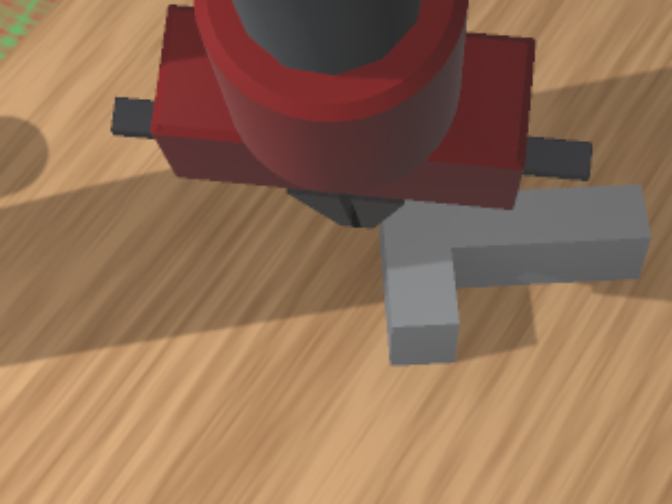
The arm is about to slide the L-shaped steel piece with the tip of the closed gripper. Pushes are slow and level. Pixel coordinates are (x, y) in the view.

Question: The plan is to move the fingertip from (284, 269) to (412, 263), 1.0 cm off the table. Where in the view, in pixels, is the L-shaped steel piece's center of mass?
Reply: (489, 255)

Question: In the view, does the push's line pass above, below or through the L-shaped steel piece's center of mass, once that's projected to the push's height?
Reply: Through it

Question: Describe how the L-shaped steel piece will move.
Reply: It slides along with almost no turn.
